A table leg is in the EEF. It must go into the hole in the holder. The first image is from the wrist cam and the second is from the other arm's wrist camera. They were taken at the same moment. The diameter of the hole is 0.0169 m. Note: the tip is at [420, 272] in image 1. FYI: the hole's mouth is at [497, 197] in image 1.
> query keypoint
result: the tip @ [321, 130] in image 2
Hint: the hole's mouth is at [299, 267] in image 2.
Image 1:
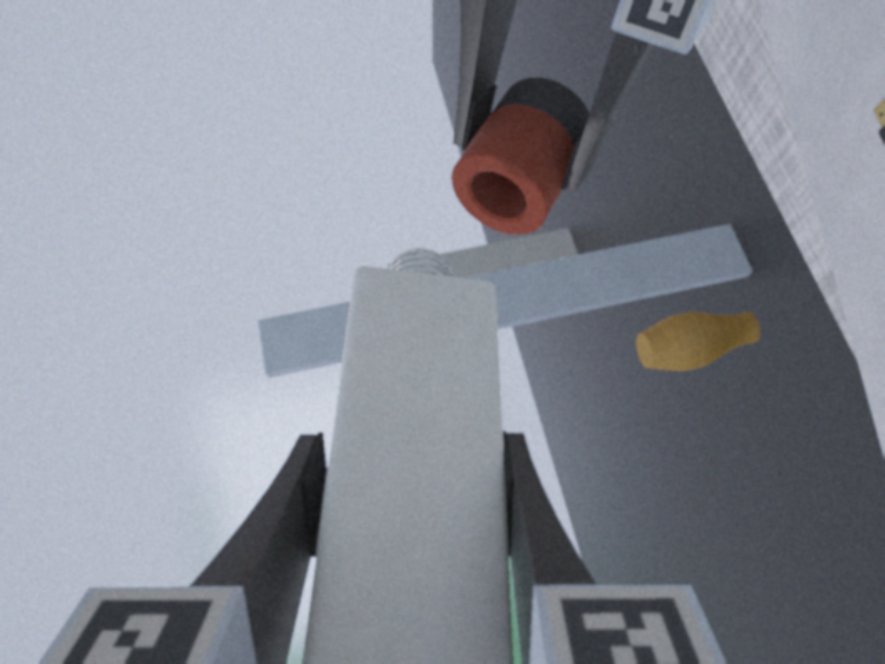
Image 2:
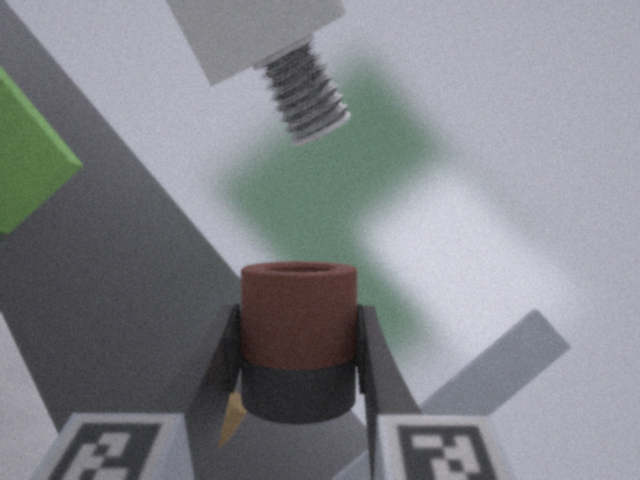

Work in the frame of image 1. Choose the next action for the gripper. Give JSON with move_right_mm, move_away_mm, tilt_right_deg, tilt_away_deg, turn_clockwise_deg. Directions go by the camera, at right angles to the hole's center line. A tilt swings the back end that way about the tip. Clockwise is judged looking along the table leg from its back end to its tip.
{"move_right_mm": 6.1, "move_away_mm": 1.3, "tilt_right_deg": -19, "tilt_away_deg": 27, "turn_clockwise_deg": 0}
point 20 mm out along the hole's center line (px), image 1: [463, 250]
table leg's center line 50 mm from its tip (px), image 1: [412, 432]
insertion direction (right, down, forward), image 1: [0.47, -0.77, 0.43]
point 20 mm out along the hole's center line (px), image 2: [299, 186]
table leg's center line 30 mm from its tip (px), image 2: [260, 3]
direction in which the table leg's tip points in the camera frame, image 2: [0.44, 0.82, 0.36]
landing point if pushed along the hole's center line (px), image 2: [320, 269]
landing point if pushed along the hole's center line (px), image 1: [480, 182]

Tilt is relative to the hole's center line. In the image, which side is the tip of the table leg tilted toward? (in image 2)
Right
